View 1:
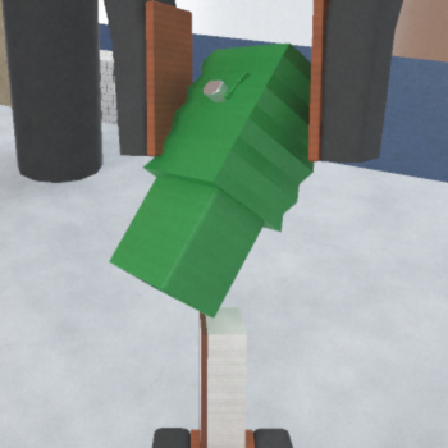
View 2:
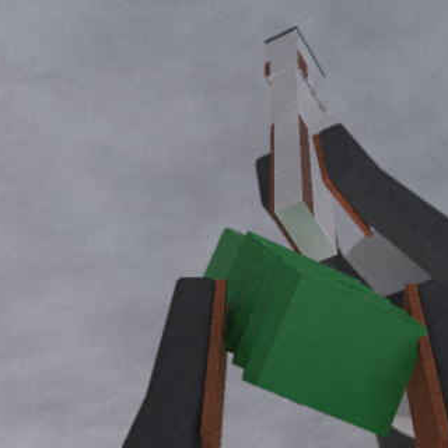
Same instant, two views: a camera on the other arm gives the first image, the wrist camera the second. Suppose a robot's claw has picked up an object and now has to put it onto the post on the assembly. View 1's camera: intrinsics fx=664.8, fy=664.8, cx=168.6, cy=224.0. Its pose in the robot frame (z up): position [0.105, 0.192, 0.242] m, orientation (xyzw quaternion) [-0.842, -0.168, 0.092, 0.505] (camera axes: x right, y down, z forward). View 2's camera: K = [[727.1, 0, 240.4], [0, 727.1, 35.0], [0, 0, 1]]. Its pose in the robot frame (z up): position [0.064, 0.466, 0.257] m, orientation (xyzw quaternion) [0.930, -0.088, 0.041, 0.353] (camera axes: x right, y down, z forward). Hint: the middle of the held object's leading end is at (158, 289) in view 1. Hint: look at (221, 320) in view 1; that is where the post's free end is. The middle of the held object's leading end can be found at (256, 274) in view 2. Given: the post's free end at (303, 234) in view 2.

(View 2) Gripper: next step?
Tilt the object's tail end 18° to the left and 29° away from the viewer, pivoting on its leading end. Roll it 32° clockwise, as seen from its tail end. Shift the object 11.7 mm to the right and 6.8 mm toward the viewer. Then push it straight on.
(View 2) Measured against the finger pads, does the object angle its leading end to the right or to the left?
Left
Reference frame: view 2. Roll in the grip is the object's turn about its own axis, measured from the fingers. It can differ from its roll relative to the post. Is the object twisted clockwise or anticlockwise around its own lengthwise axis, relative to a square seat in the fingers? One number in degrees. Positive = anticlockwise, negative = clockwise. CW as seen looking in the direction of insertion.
-25
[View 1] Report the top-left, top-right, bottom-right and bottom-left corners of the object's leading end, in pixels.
(106, 261), (162, 289), (215, 320), (155, 289)
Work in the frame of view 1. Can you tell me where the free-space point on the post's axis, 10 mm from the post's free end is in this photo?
(221, 275)
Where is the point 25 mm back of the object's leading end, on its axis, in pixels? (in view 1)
(213, 189)
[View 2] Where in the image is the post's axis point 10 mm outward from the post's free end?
(305, 262)
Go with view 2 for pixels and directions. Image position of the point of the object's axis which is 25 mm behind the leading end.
(288, 305)
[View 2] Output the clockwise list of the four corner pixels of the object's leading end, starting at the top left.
(225, 225), (312, 264), (288, 322), (198, 284)
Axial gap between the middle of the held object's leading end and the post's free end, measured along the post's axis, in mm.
7.1 mm
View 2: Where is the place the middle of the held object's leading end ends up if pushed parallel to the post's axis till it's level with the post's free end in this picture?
(257, 254)
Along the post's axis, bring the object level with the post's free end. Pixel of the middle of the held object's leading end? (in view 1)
(159, 320)
